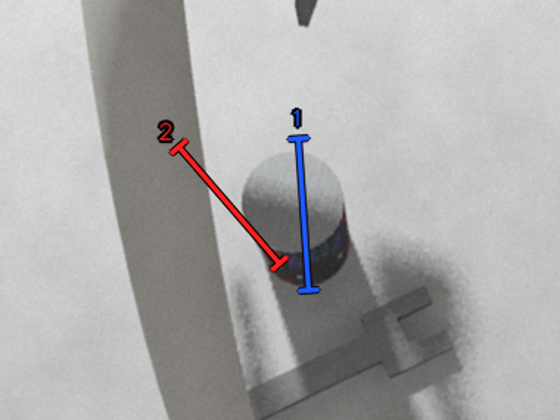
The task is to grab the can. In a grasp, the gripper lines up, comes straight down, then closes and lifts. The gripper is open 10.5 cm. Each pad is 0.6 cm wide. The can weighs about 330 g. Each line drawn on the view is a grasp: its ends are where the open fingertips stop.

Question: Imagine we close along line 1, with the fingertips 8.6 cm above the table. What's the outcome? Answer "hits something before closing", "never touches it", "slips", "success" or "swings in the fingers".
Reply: success
